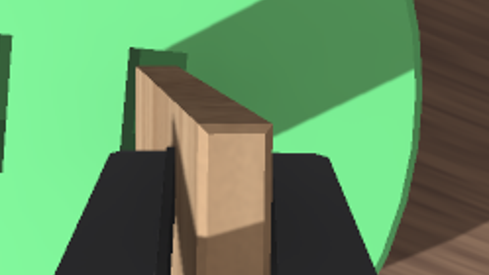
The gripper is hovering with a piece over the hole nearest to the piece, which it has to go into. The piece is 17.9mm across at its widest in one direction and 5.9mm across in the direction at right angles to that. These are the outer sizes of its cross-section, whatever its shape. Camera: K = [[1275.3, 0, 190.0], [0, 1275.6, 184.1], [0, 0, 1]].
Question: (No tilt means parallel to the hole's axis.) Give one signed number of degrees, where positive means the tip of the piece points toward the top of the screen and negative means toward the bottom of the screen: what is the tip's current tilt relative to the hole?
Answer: -4
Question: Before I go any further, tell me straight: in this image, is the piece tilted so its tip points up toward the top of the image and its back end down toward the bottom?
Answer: No
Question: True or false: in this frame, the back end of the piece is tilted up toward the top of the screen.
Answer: True
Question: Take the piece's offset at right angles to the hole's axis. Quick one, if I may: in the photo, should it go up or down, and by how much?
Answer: Up, 0.7 mm
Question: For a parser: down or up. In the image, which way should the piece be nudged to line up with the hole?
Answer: up
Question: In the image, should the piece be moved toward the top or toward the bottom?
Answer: Top
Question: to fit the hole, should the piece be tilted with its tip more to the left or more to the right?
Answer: right
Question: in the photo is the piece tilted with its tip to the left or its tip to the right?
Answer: left
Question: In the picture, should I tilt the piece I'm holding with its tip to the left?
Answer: No
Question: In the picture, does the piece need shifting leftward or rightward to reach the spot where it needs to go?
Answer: It needs shifting leftward.
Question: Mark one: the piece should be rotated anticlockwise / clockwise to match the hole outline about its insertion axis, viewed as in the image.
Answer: clockwise
